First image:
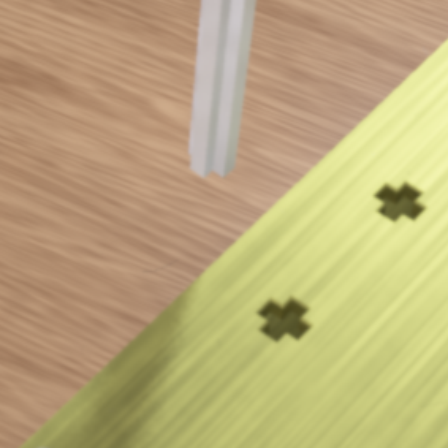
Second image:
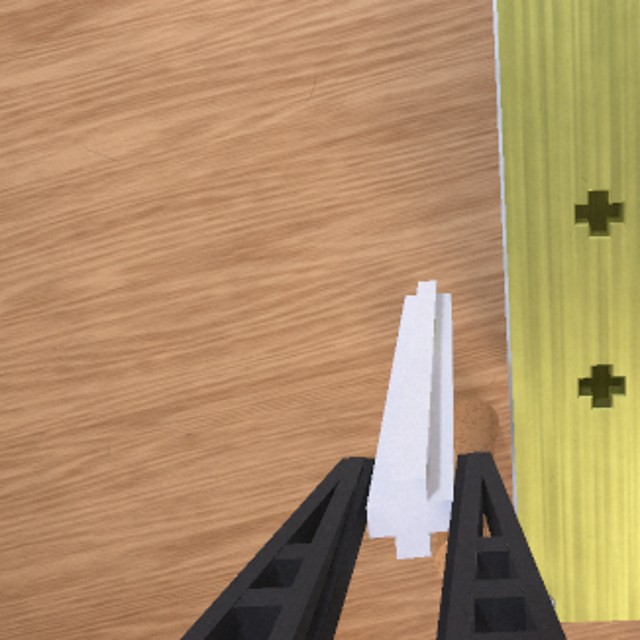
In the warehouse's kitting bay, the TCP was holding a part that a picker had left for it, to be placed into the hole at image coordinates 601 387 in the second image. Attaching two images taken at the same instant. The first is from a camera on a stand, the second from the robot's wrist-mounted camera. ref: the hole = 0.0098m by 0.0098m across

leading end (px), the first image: [211, 160]
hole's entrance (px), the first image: [284, 318]
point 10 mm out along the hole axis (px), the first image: [285, 287]
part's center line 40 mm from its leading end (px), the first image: [226, 20]
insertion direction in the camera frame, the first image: [-0.04, 0.54, 0.84]
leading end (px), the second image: [428, 302]
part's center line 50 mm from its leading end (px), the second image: [418, 426]
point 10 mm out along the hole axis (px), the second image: [608, 411]
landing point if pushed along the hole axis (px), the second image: [429, 300]
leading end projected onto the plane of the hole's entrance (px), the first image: [211, 165]
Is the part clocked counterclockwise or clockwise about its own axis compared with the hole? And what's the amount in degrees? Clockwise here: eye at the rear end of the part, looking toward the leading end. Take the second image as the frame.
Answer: 0°
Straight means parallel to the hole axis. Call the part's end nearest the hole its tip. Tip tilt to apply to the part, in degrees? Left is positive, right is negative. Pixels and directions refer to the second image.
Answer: -5°
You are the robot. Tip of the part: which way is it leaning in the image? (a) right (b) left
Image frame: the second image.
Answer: b
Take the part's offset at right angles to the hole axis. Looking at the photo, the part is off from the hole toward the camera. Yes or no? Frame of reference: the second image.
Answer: Yes
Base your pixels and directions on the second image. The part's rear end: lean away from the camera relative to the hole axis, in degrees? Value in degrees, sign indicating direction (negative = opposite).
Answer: -2
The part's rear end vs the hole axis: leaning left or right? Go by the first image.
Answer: right
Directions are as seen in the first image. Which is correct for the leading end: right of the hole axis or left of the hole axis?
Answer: left
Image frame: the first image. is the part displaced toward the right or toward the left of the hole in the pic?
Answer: toward the left
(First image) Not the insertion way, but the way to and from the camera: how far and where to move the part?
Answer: 39.3 mm closer to the camera
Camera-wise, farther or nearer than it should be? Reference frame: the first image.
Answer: Farther
